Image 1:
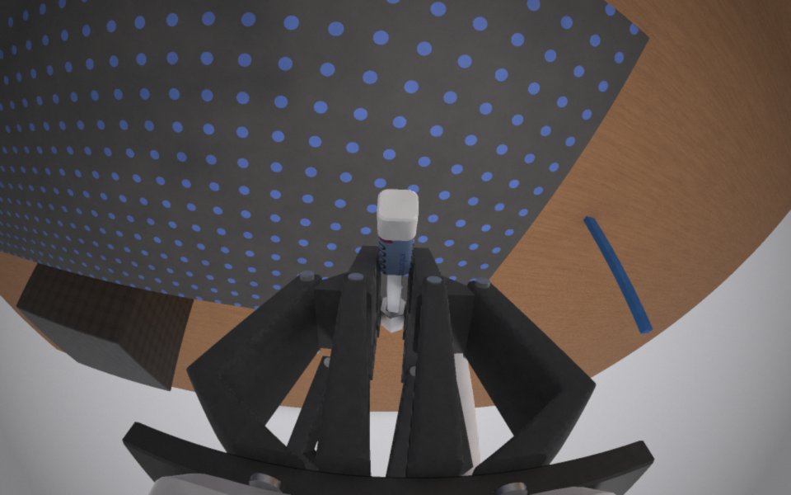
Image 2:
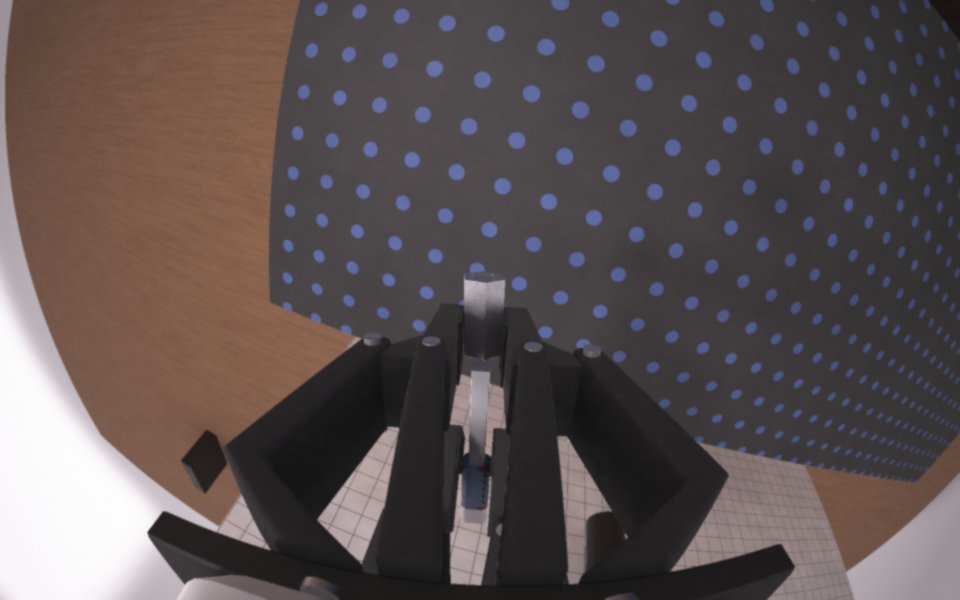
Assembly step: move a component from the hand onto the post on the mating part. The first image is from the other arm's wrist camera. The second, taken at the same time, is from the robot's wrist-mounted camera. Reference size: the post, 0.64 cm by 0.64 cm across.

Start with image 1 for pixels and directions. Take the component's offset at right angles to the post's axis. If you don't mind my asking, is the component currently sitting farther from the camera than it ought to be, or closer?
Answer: farther

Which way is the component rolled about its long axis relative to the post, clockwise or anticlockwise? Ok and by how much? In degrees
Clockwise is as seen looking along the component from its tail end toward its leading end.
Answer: 8° anticlockwise
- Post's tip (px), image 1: (393, 304)
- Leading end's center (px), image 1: (393, 305)
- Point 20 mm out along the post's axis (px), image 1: (392, 316)
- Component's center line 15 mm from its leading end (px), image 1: (393, 315)
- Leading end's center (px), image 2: (482, 351)
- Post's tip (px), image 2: (481, 367)
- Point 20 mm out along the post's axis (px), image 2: (483, 313)
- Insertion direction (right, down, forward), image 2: [-0.04, 0.95, 0.32]
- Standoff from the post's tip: 5.6 mm
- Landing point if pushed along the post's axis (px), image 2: (481, 365)
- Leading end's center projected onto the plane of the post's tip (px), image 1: (393, 302)

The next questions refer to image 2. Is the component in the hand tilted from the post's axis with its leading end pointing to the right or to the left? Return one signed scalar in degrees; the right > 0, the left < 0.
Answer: 1

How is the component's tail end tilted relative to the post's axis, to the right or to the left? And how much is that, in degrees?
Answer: 1° left
